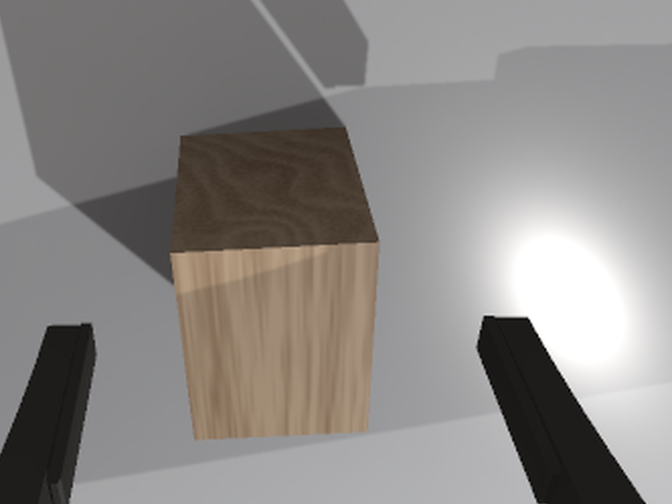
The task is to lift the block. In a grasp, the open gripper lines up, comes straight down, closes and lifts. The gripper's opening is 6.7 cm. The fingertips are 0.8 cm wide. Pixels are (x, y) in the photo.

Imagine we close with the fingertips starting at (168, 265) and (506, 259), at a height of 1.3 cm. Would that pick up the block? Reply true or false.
true
